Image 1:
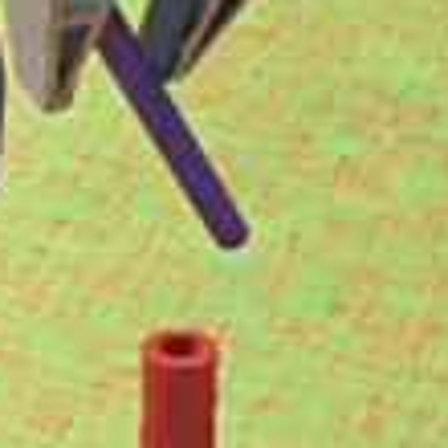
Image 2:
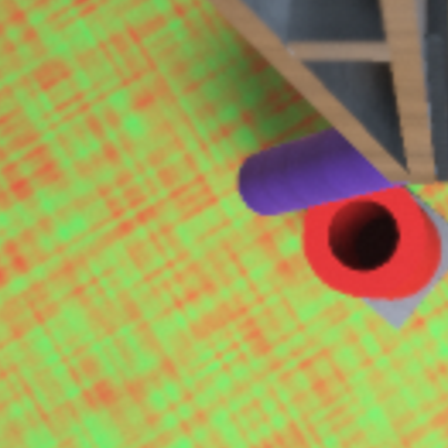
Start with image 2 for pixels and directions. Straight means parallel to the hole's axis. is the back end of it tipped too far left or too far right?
right
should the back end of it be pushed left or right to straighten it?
left
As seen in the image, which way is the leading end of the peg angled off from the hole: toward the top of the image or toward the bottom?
bottom
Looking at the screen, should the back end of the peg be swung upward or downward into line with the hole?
downward
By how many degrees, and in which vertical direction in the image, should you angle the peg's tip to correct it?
3° up
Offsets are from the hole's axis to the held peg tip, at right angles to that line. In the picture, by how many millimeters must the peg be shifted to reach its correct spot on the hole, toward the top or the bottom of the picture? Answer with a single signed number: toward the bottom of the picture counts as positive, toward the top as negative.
+4.0 mm
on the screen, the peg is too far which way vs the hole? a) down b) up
b
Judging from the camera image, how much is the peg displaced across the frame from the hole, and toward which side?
7.2 mm toward the left
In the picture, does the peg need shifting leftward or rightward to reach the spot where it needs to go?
It needs shifting rightward.
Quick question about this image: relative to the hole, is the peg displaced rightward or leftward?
It's displaced leftward.
